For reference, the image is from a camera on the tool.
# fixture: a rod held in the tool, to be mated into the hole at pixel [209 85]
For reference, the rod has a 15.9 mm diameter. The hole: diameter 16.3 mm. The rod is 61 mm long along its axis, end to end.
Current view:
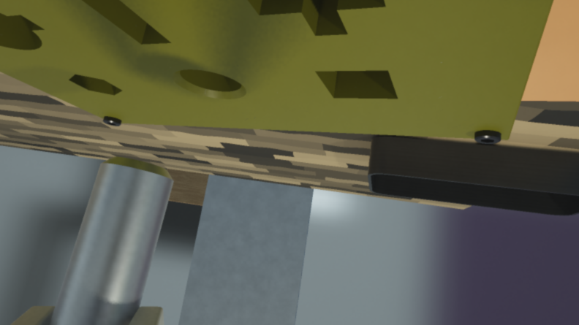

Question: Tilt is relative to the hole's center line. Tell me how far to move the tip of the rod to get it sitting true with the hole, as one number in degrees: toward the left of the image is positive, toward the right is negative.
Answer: 2°
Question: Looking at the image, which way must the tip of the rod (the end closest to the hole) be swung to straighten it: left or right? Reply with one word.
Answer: left
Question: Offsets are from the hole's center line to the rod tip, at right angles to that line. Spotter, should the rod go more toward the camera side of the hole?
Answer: No
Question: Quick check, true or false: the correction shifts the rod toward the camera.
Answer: False
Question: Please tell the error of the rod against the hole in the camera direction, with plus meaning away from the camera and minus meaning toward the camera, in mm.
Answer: -8.3 mm
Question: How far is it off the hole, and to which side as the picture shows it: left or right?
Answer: 11.6 mm to the left
